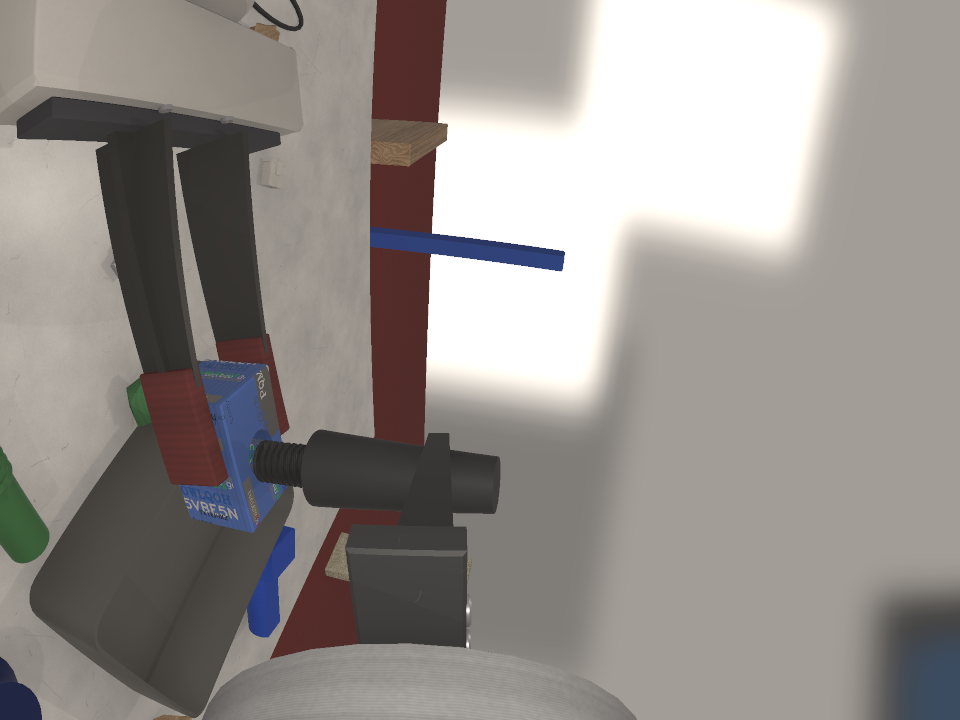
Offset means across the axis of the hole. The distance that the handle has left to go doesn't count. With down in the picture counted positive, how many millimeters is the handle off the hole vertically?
2.9 mm

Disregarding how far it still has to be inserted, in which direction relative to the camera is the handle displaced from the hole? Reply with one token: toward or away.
away

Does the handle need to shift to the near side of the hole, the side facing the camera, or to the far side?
near
